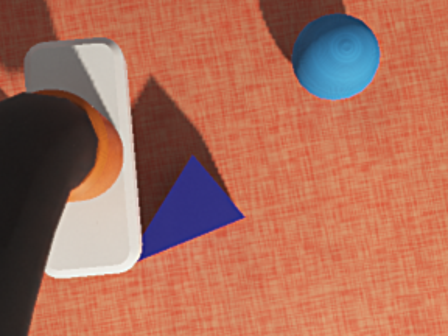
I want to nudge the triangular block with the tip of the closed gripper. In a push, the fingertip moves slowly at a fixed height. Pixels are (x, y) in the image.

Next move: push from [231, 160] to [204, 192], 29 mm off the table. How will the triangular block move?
It slides along with almost no turn.
